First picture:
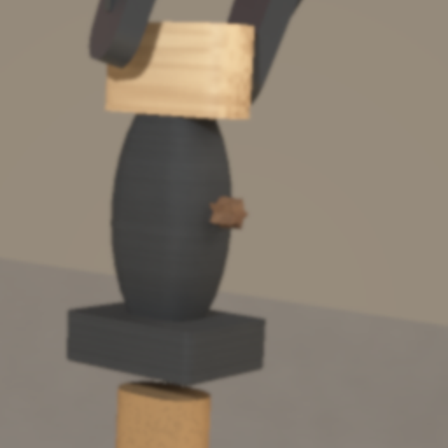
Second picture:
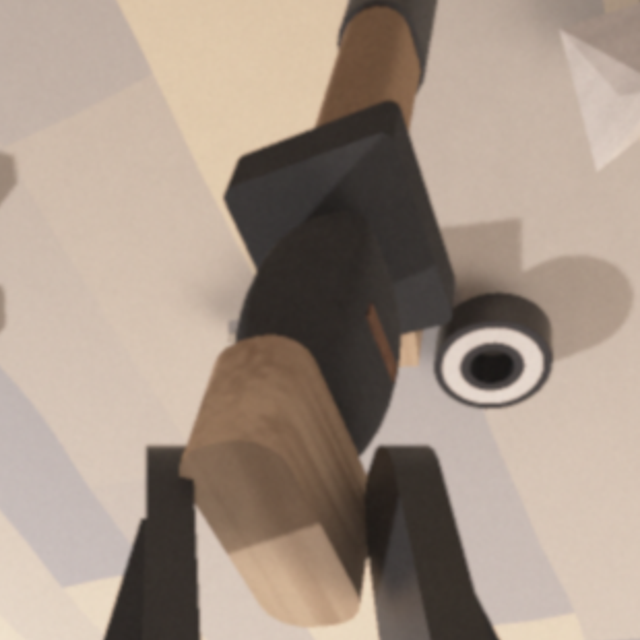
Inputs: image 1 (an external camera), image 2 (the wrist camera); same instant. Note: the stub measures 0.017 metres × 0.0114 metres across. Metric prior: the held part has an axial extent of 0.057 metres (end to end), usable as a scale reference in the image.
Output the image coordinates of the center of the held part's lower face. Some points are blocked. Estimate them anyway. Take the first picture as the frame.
(164, 364)
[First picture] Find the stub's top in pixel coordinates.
(164, 390)
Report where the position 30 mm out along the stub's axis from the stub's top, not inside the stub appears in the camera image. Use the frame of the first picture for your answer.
(171, 214)
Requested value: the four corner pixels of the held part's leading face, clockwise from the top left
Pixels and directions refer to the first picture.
(62, 359), (144, 344), (266, 368), (188, 387)
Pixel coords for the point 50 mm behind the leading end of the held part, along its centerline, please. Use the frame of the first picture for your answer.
(177, 67)
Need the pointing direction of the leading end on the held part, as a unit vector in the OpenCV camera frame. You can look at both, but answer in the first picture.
[-0.05, 0.99, 0.16]
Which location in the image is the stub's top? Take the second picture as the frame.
(341, 221)
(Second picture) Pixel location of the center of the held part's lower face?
(347, 222)
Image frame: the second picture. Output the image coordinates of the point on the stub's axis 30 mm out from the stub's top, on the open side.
(308, 357)
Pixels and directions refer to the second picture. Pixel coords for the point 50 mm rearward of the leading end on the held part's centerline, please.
(285, 491)
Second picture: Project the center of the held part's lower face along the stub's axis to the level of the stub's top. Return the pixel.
(351, 206)
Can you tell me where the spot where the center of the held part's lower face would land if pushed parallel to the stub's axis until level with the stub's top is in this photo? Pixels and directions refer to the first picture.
(163, 387)
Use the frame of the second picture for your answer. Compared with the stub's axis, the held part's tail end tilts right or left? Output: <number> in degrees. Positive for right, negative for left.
0
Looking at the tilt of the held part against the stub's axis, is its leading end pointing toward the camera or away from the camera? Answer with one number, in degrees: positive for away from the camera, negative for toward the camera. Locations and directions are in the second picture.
0
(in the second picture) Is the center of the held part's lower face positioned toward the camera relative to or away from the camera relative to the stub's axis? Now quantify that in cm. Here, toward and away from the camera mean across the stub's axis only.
Toward, 0.25 cm
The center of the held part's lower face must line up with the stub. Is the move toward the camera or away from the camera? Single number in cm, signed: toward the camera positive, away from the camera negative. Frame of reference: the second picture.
-0.25
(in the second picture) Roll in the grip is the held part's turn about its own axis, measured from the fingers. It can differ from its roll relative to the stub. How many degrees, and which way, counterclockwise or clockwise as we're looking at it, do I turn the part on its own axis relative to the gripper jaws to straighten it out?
29 degrees clockwise
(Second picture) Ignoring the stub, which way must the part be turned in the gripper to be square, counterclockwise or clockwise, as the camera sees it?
It must be turned clockwise in the gripper.
